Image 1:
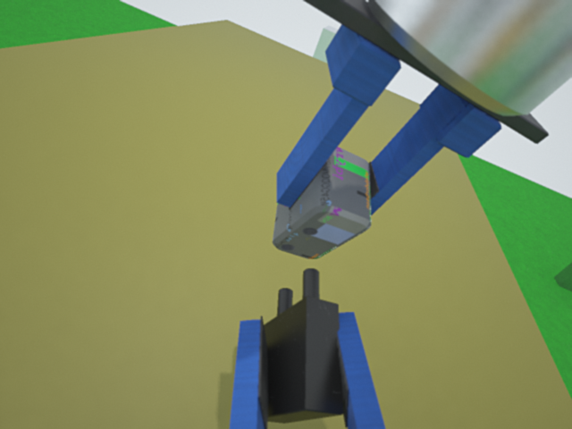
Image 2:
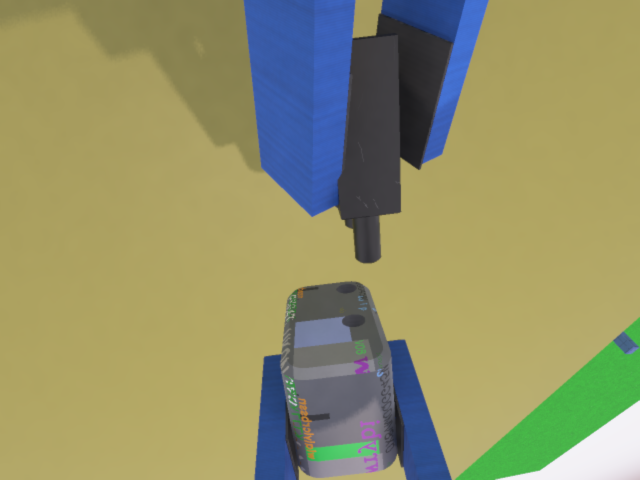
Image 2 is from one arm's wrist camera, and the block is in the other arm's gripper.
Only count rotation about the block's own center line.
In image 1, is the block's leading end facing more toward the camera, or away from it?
Away
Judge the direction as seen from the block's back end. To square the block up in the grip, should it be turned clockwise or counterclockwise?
Counterclockwise
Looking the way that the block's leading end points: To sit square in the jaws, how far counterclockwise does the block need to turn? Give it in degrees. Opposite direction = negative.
+31
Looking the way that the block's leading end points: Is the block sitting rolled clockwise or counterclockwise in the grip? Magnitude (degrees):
31 deg clockwise
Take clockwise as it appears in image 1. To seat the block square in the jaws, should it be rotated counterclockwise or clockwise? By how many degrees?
31 deg counterclockwise
